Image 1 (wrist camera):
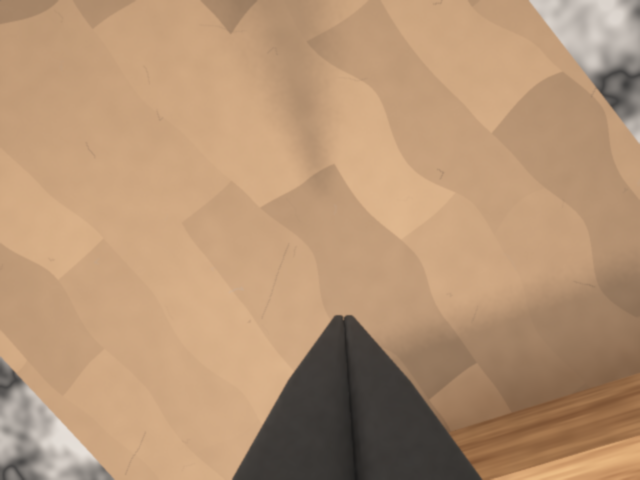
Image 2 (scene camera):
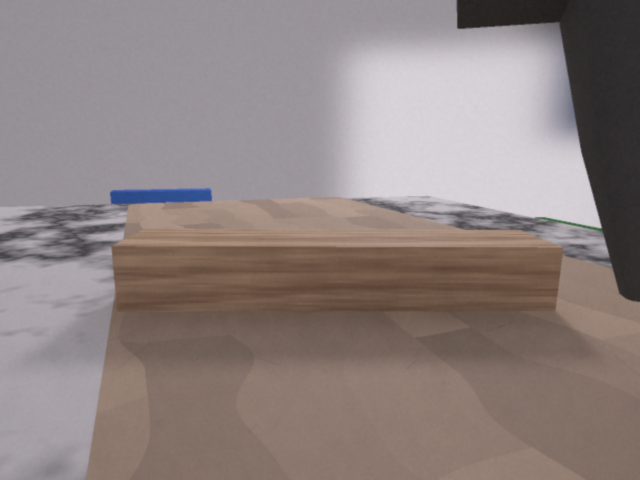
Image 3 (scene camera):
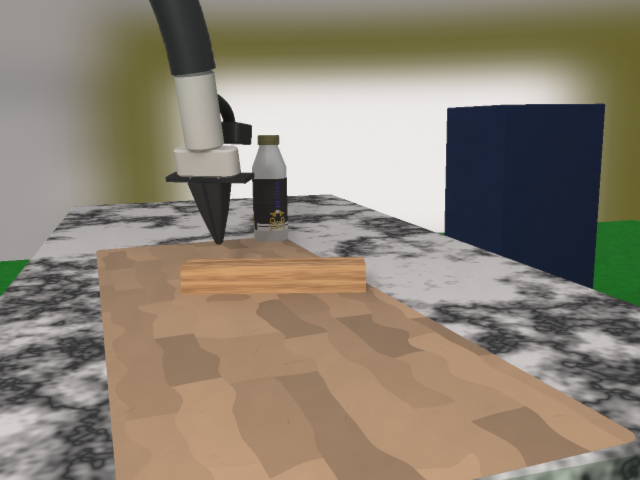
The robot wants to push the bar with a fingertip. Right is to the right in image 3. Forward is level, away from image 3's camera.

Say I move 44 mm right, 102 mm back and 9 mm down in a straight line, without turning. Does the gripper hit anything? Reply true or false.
true
